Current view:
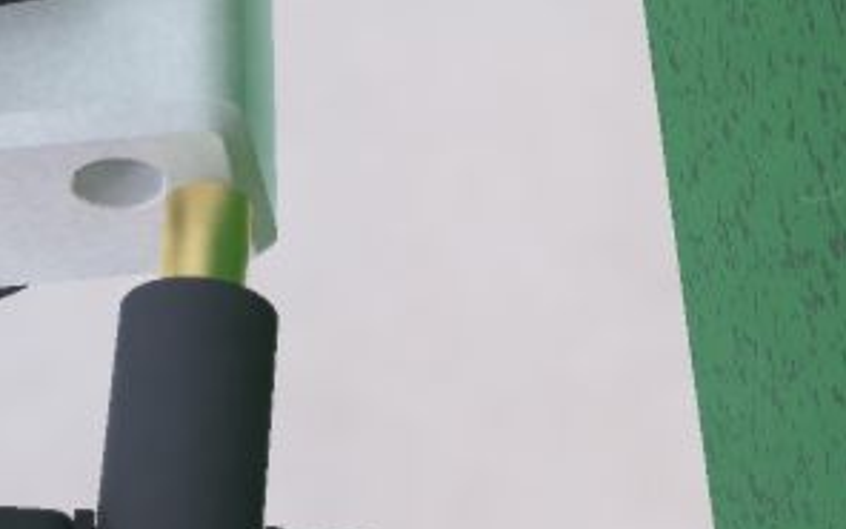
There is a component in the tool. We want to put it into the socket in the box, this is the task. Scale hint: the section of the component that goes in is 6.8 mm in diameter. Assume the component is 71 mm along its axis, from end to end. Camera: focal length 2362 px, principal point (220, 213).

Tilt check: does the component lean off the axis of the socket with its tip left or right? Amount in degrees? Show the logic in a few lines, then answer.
Tip at (209, 202)
20 mm back along its center line: (187, 435)
If it were straight, that would be at (210, 432)
The difference has a component of 22.6 px left
At about 13.64 px/mm, that's 22.6 / 13.64 = 1.7 mm
Its rear end leans asin(1.7 / 20) = 5° that way, so its tip points right
Final answer: Right, 5°

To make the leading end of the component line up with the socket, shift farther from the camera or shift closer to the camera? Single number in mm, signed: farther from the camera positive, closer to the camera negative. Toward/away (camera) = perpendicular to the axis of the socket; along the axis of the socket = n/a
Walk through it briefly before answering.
Tip at (209, 202), socket at (118, 185)
Gap along the axis ≈ 0.4 mm
Pushed straight in, it lands at (209, 197)
Its miss has a component of 12.2 px farther from the camera
Scale that way ≈ 7.04 px/mm
Offset = 12.2 / 7.04 = 1.7 mm
Final answer: -1.7

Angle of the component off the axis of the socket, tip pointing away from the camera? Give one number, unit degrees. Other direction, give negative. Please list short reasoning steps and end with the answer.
If it were straight, the component would be seen about 57° from end-on
It's seen about 59° from end-on
Its rear end leans 59 - 57 = 2° farther from the camera, so its tip points closer to the camera
Final answer: -2
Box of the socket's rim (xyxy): [72, 159, 164, 209]
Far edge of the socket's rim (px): (119, 209)
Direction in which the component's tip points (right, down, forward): [0.08, -0.86, 0.51]
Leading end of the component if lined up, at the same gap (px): (118, 189)
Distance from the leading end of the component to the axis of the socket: 7.3 mm
